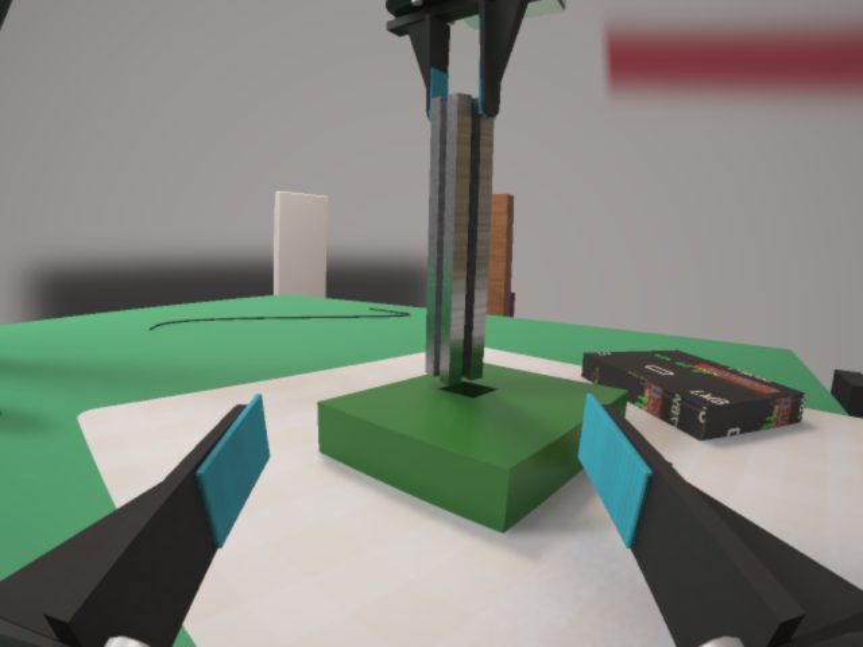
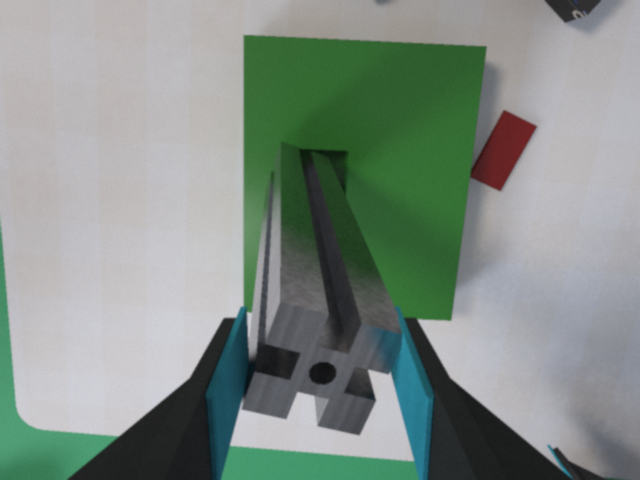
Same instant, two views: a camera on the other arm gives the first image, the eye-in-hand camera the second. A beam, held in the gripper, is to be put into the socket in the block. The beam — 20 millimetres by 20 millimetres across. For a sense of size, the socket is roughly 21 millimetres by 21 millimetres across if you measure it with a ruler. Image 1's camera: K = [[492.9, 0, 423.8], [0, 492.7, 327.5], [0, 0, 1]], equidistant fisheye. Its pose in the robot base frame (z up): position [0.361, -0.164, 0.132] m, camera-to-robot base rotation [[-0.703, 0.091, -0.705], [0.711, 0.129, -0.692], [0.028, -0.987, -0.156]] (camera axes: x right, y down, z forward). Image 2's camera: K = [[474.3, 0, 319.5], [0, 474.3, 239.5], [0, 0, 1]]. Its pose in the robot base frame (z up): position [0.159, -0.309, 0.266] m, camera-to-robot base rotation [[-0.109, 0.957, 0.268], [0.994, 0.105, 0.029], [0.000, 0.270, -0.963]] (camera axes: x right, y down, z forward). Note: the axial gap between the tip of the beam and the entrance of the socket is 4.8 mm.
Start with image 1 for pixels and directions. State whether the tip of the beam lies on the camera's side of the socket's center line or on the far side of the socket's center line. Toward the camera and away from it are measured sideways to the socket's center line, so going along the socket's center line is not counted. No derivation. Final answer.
far side
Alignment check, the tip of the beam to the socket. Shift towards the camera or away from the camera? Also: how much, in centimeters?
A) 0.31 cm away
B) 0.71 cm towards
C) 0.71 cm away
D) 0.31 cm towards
B
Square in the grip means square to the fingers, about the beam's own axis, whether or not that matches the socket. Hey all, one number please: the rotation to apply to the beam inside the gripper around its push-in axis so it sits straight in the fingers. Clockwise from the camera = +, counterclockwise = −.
-19°
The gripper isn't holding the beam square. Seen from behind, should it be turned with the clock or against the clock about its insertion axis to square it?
It should be turned against the clock.
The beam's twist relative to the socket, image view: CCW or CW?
CW
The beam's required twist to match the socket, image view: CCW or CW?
CCW
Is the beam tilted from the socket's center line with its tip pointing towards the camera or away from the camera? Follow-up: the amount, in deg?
away, 7°
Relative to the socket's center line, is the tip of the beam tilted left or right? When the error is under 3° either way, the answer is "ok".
ok
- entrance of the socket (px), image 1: (468, 389)
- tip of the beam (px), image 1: (453, 374)
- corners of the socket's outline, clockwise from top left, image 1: (437, 389), (463, 380), (499, 389), (473, 398)
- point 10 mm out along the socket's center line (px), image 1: (469, 368)
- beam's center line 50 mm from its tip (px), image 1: (457, 272)
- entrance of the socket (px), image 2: (321, 175)
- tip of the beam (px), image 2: (296, 172)
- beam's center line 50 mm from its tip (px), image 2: (301, 210)
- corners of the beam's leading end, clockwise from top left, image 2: (280, 141), (328, 157), (312, 202), (265, 187)
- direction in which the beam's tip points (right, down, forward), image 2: [-0.08, -0.37, 0.93]
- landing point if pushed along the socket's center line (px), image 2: (297, 170)
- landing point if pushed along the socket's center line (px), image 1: (453, 384)
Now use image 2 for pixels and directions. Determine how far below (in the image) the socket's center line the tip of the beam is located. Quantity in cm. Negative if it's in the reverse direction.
-0.18
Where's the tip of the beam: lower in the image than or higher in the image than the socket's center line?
higher
